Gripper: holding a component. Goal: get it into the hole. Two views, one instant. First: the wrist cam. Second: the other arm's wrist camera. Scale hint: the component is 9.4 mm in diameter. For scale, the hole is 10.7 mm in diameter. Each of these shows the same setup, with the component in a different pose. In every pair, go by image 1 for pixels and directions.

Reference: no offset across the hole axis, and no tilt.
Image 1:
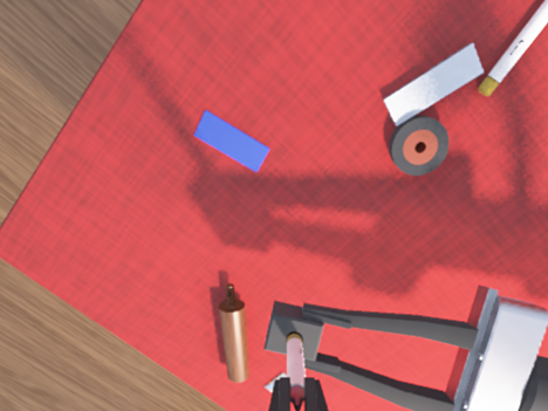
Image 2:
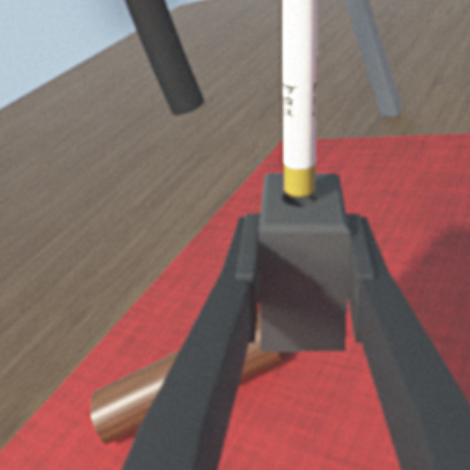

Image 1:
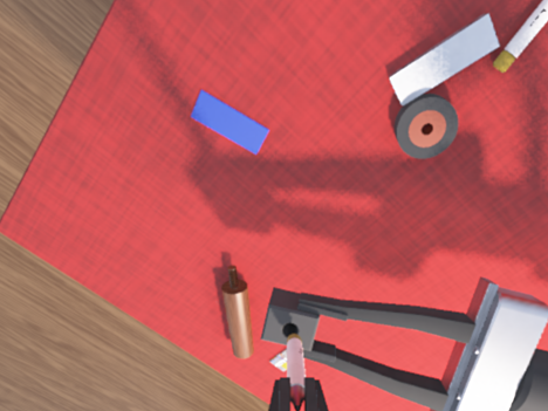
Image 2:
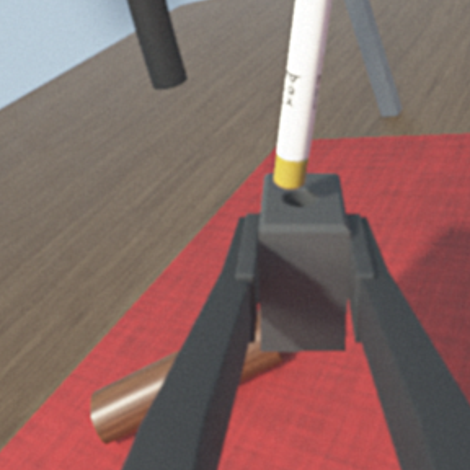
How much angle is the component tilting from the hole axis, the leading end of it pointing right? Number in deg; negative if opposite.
-2

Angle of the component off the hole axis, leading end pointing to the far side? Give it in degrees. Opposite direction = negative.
7
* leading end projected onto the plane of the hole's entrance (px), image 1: [294, 336]

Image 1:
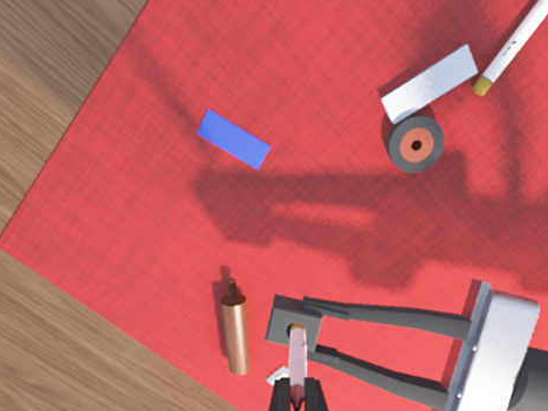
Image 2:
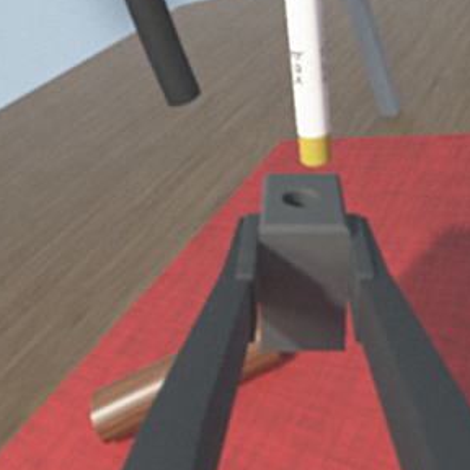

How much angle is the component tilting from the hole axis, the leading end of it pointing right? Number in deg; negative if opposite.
2

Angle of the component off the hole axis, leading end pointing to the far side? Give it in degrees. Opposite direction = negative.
-5
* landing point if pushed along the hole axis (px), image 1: [297, 324]

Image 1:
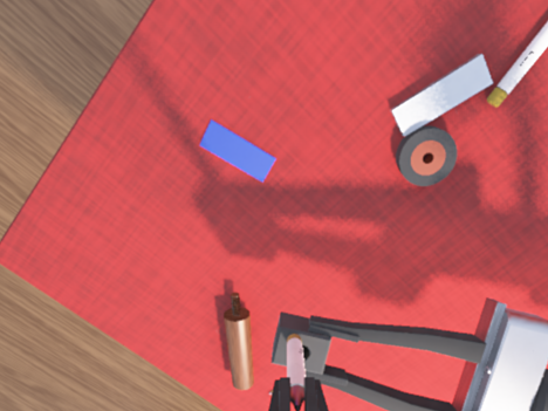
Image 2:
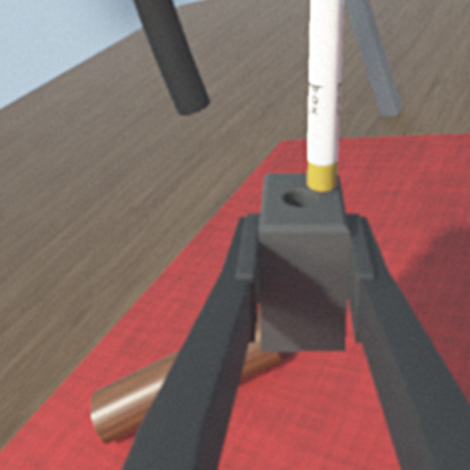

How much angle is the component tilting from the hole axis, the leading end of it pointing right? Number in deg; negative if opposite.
0

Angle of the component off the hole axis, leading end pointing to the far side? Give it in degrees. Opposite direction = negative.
1
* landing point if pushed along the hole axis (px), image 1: [294, 340]

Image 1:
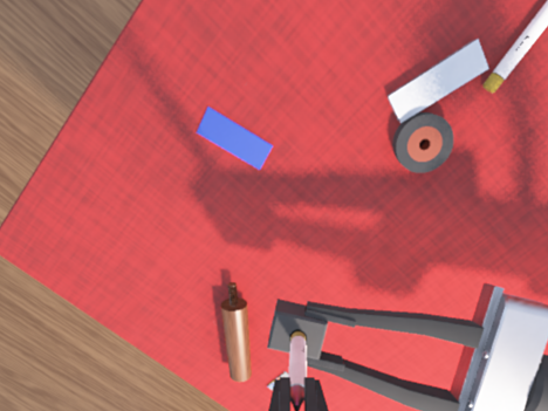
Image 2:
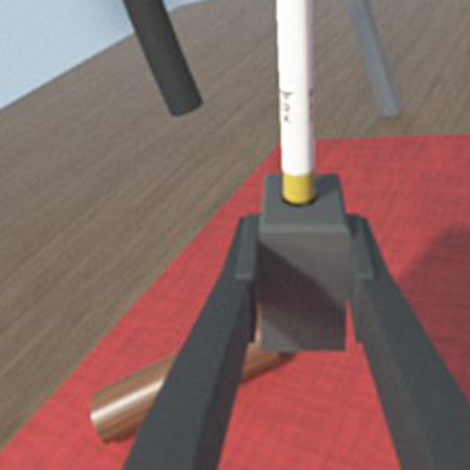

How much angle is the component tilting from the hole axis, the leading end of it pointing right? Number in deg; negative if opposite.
2

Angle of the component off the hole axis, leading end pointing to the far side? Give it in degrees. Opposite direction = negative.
-1
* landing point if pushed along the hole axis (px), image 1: [298, 338]

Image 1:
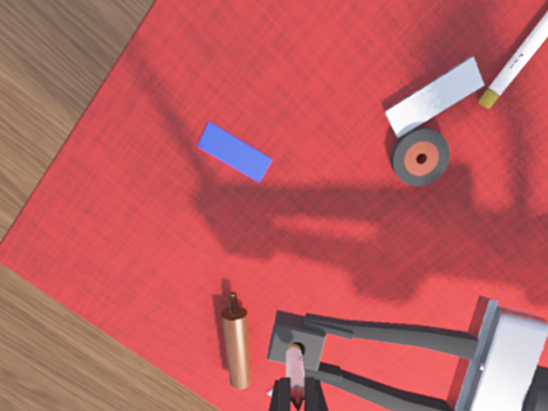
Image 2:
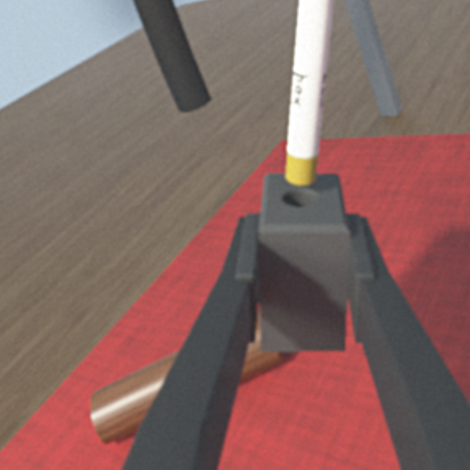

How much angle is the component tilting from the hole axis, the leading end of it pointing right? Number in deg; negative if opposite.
-1

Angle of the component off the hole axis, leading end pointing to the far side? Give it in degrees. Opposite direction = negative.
5
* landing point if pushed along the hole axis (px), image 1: [293, 348]
